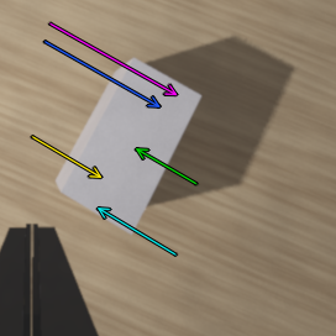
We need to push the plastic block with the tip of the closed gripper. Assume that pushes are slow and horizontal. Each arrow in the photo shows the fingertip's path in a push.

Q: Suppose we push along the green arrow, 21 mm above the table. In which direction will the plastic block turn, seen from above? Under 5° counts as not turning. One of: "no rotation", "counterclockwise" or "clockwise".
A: no rotation
